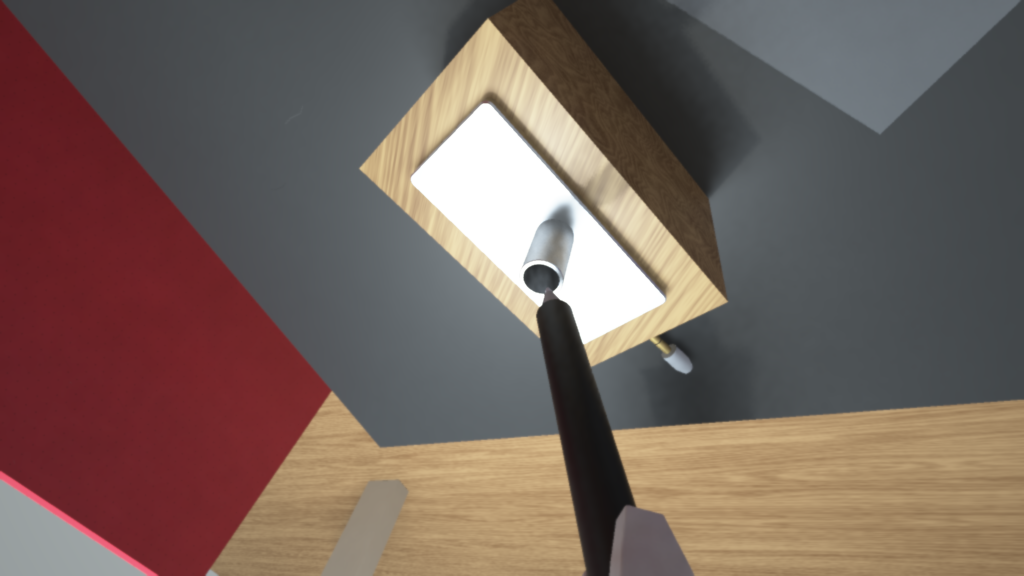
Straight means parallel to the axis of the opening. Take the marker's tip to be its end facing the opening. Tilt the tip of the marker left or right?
Right
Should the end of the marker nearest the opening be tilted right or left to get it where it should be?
right
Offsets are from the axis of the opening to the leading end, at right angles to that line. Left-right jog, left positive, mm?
3.5 mm
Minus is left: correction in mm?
-3.5 mm
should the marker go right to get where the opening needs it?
no
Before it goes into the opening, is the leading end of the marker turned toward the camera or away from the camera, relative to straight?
away
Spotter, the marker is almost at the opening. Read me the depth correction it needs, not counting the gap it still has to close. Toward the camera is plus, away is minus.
+3.3 mm
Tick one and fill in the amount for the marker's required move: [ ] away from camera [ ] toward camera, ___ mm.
Toward camera, 3.3 mm
